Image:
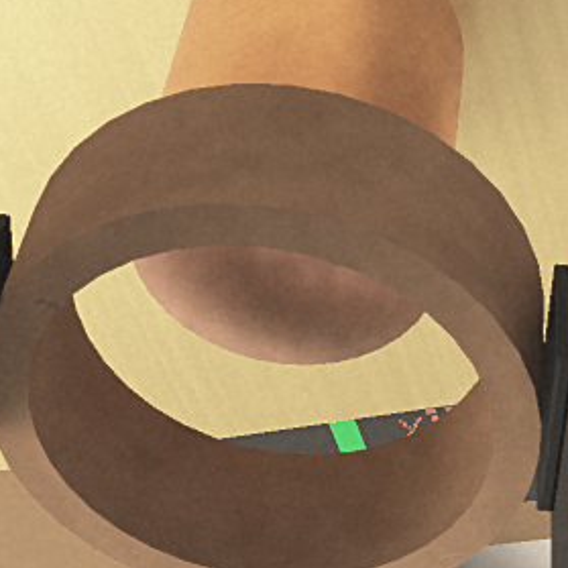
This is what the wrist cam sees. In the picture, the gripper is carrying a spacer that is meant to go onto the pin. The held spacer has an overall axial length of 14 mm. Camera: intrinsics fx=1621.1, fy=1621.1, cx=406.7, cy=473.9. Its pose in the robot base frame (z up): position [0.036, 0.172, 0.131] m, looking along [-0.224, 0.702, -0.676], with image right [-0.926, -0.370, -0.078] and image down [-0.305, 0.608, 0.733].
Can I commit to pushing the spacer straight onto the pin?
Yes. It's lined up and straight, so guide it straight on.

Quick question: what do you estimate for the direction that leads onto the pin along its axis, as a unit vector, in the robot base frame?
[0.00, 0.00, -1.00]

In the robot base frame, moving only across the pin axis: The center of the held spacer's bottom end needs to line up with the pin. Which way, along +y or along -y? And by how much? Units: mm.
1.7 mm +y

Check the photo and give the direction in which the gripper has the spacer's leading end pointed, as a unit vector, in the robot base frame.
[0.00, 0.01, -1.00]

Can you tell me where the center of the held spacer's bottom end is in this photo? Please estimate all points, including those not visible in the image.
[285, 303]

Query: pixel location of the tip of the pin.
[284, 248]

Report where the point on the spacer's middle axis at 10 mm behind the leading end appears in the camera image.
[267, 394]

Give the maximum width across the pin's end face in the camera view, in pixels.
322

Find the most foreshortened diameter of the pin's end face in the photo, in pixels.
245

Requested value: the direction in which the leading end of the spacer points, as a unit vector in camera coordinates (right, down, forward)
[0.08, -0.73, 0.68]

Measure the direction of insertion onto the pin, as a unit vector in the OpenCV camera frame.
[0.08, -0.73, 0.68]

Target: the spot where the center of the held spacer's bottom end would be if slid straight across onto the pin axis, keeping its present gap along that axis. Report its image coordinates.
[271, 316]

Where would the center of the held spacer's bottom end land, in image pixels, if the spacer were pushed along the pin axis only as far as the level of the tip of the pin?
[298, 236]
